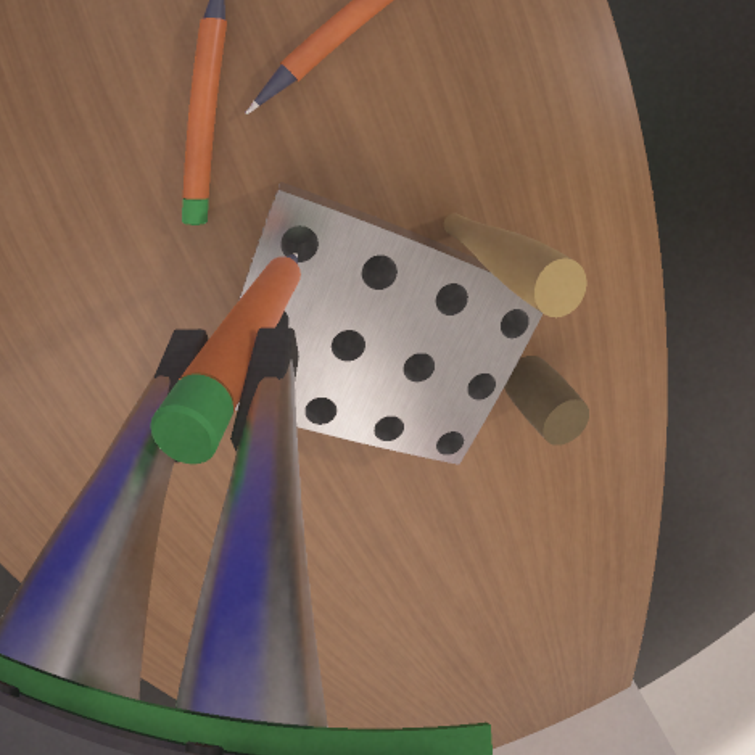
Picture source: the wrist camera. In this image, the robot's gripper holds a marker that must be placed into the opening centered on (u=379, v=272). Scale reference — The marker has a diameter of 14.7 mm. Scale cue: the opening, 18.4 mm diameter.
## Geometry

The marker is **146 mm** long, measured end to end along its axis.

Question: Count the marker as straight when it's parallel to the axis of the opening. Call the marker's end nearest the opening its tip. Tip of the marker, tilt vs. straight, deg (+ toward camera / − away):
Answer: -3°
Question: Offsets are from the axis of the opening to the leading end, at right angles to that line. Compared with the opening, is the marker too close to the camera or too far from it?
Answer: Too close
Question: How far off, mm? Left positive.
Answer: 35 mm
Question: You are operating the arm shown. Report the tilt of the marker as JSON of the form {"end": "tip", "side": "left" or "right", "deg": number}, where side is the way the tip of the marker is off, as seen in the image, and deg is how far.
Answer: {"end": "tip", "side": "right", "deg": 10}
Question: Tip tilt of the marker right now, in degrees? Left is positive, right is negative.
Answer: -10°
